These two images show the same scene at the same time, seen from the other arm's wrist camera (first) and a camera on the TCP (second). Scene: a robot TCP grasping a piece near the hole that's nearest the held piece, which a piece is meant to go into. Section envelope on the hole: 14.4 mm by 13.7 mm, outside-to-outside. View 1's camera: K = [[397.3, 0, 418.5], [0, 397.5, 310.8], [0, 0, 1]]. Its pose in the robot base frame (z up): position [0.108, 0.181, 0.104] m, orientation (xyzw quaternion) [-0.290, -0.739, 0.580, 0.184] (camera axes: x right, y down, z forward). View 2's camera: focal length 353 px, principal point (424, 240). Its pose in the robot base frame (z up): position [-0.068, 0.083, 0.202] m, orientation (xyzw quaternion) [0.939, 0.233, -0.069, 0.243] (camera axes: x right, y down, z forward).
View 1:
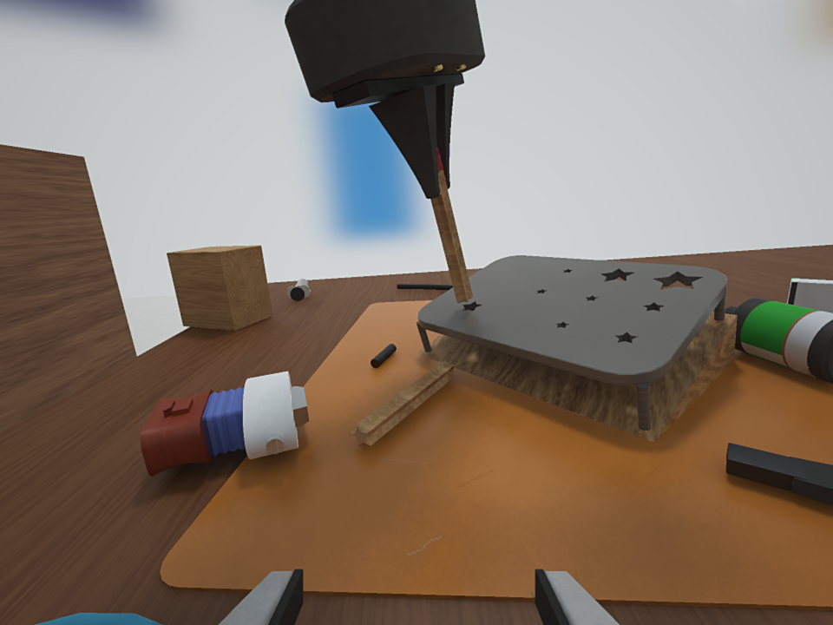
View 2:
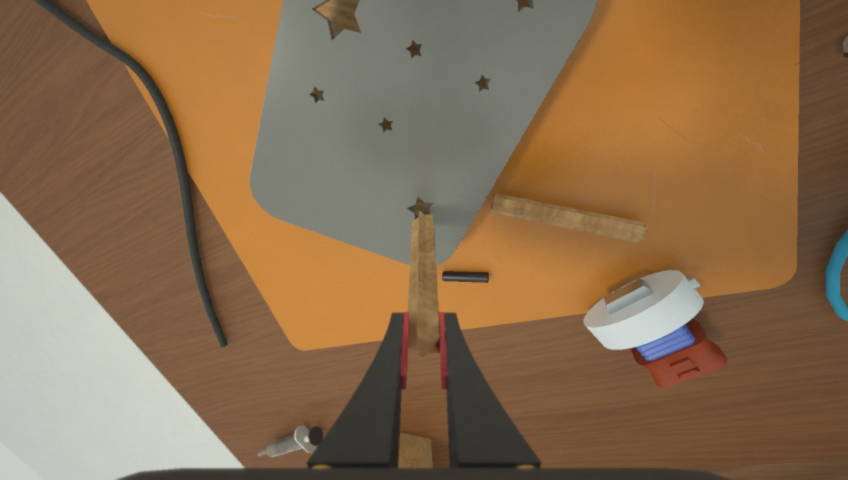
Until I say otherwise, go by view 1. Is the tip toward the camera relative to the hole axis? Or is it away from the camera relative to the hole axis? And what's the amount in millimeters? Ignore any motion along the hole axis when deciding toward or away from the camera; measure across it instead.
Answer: 0 mm
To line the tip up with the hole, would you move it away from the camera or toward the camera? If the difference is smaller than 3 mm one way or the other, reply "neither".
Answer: neither
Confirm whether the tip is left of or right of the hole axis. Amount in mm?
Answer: Left, 3 mm
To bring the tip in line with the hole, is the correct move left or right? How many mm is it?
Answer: Right, 3 mm
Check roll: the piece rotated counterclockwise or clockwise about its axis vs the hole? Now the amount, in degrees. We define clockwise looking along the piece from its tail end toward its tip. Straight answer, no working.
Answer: Counterclockwise, 11.2 degrees
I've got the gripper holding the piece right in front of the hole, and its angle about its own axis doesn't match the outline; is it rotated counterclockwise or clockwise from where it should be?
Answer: It's rotated 11.2° counterclockwise from where it should be.
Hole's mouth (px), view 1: (470, 306)
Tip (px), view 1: (464, 299)
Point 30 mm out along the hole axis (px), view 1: (460, 264)
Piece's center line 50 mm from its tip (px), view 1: (446, 226)
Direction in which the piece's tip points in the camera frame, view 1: [0.27, 0.87, 0.41]
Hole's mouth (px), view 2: (421, 209)
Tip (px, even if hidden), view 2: (423, 220)
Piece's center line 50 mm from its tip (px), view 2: (424, 282)
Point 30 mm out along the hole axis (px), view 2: (421, 240)
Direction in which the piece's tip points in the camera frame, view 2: [0.00, -0.53, 0.84]
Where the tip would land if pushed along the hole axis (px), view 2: (423, 214)
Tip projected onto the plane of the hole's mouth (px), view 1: (466, 307)
